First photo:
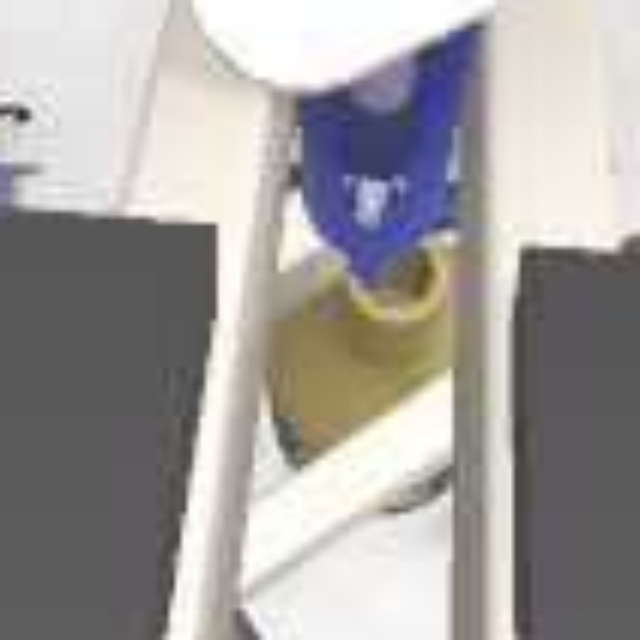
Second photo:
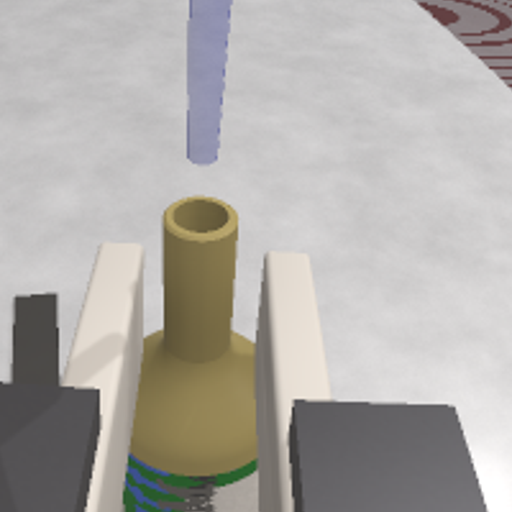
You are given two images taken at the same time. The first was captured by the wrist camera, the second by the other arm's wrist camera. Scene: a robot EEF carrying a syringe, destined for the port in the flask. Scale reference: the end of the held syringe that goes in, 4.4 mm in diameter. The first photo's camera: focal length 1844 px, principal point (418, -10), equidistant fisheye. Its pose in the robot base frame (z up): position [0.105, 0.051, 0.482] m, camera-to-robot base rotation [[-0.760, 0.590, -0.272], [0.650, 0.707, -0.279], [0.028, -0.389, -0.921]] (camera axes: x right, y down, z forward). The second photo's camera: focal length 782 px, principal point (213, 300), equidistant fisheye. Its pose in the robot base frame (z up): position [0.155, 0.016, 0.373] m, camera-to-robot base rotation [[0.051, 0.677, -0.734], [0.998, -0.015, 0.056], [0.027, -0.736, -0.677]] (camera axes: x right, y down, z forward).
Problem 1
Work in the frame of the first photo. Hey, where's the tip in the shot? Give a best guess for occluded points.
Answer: (367, 264)

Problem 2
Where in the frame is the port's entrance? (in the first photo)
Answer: (396, 272)

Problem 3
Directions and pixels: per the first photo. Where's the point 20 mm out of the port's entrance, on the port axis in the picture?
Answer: (404, 211)

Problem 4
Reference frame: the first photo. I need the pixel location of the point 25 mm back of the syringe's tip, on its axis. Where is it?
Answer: (372, 186)

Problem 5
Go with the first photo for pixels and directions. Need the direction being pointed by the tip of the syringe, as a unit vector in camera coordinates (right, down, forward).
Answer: [-0.04, 0.37, 0.93]

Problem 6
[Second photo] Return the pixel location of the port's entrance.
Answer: (200, 215)

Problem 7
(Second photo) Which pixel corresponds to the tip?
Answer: (202, 156)

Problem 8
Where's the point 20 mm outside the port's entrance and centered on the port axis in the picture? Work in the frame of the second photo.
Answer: (204, 72)

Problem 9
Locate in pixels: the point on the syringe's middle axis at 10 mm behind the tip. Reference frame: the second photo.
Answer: (206, 79)

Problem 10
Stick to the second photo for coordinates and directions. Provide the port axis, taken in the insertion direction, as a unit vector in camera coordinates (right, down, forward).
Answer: [-0.03, 0.75, 0.66]

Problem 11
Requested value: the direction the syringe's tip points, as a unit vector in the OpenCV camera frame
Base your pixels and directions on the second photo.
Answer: [-0.05, 0.73, 0.68]

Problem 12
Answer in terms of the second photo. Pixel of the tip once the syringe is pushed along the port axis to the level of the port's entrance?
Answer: (200, 232)

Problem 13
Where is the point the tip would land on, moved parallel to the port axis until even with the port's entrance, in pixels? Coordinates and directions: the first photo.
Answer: (365, 294)

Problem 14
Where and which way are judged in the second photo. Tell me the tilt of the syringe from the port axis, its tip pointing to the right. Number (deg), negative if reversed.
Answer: -1

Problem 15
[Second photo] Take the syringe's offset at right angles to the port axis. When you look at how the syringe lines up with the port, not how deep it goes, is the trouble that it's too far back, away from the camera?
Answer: No

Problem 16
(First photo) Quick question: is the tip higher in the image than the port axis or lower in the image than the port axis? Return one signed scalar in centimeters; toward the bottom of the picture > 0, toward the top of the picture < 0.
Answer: 0.2

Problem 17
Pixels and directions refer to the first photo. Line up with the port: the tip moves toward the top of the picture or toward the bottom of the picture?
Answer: up
